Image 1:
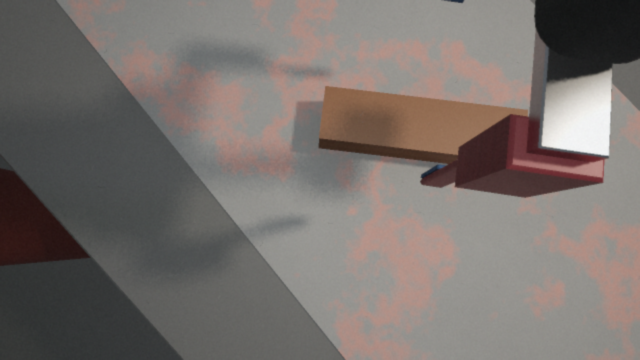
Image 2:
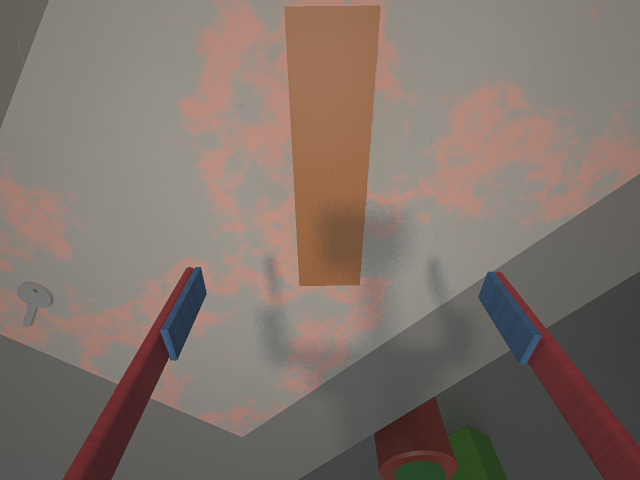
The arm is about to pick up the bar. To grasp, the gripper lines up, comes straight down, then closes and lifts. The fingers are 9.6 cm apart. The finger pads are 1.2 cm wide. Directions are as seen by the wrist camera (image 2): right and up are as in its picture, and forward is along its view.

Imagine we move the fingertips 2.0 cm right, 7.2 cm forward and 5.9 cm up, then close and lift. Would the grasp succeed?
Yes.

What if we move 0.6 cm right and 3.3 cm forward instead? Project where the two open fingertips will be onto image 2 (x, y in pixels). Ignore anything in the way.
(245, 270) and (458, 273)

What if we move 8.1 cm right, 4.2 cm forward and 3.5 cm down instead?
(407, 342) and (607, 344)

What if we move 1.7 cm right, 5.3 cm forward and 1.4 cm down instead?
(275, 294) and (463, 296)

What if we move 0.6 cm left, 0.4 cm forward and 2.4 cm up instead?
(190, 211) and (459, 216)

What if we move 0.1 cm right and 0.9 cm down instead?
(208, 306) and (486, 310)

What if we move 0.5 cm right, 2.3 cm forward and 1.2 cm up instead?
(237, 243) and (467, 246)

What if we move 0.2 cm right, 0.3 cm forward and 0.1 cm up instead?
(213, 277) and (483, 281)

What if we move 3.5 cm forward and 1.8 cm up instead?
(232, 231) and (443, 235)
